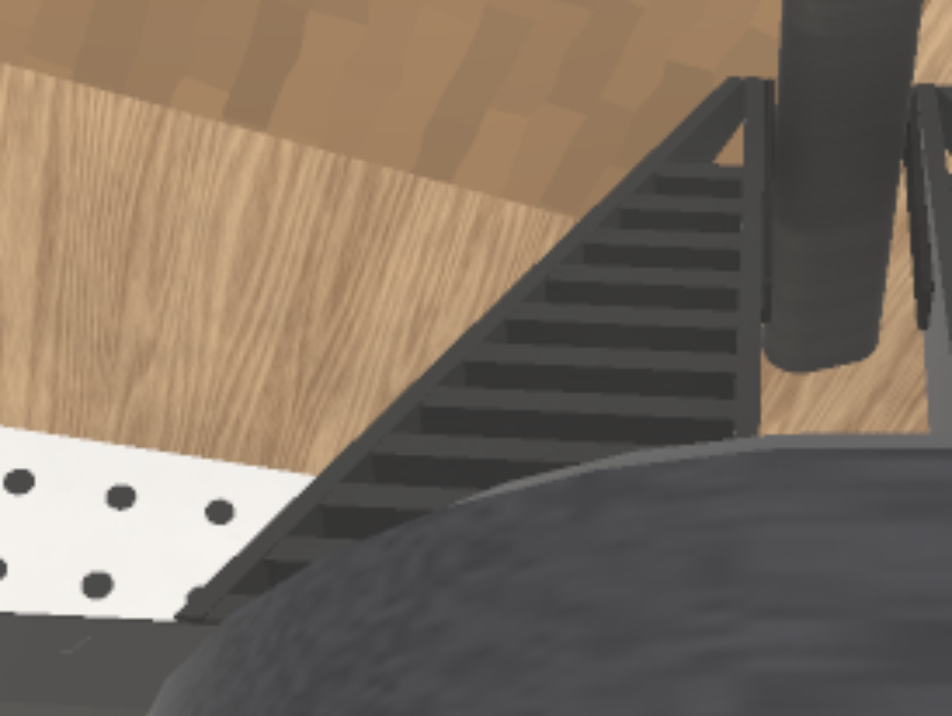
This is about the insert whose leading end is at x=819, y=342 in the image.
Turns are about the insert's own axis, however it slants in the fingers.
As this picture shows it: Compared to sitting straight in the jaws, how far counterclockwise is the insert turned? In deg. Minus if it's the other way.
19

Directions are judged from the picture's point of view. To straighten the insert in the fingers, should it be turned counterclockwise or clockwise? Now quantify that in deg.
clockwise, 19°

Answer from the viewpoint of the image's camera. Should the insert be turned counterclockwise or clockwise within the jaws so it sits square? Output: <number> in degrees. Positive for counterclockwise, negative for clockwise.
-19
